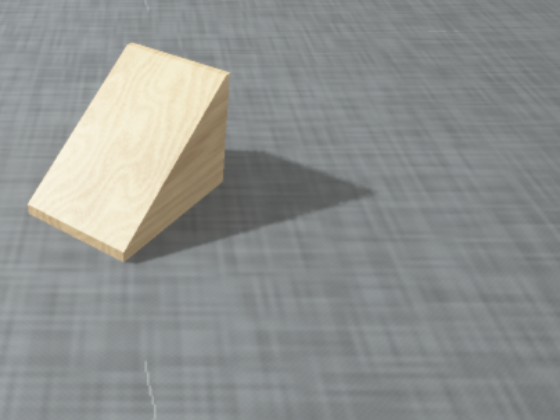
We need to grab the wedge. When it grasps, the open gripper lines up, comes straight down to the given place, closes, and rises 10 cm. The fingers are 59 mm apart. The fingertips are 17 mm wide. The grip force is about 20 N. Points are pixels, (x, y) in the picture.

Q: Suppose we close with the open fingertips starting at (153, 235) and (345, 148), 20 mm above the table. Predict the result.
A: The fingers miss it, and close on air.
